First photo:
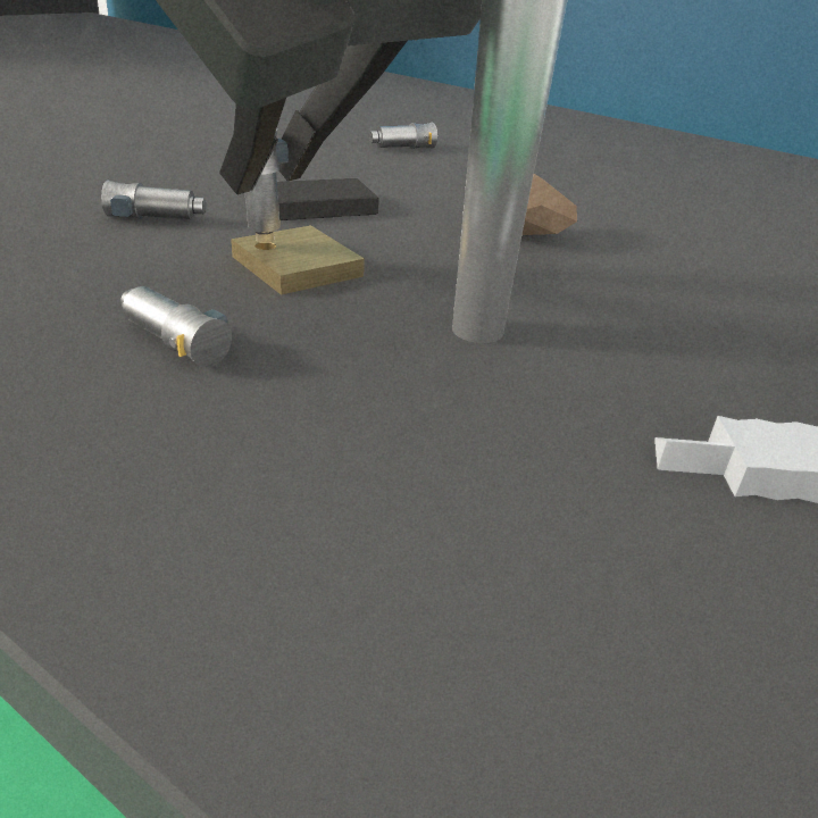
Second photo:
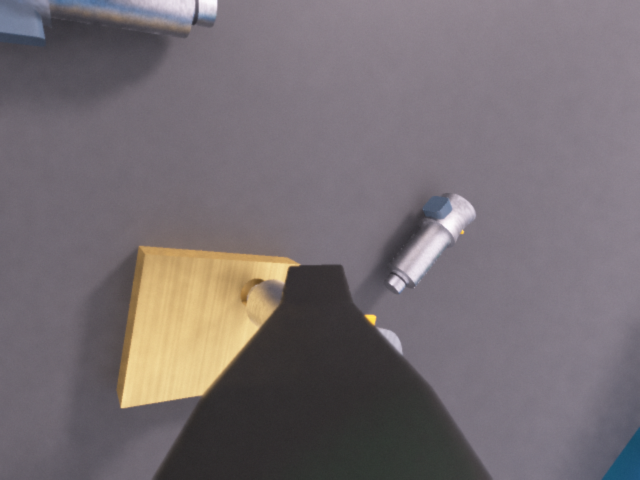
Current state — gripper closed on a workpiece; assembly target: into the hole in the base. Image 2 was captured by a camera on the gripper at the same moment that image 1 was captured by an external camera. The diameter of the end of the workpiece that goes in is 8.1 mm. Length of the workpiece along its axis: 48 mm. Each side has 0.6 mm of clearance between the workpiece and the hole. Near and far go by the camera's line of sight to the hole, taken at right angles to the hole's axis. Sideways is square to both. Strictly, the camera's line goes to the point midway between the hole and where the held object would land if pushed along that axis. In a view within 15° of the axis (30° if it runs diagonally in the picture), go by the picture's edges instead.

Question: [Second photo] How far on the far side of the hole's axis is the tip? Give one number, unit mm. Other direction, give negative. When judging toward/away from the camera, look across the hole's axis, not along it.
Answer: 0.0
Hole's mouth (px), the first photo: (265, 245)
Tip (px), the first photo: (265, 240)
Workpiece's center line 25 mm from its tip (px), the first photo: (260, 184)
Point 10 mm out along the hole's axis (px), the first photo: (264, 224)
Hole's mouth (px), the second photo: (255, 293)
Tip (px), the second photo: (259, 296)
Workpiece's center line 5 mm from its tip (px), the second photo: (267, 301)
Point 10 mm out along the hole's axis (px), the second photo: (270, 305)
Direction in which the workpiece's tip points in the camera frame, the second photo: [-0.59, -0.19, 0.78]
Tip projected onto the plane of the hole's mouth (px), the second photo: (255, 293)
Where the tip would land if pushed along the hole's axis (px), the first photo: (265, 245)
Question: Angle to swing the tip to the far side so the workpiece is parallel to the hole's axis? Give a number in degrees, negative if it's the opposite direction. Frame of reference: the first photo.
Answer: 0
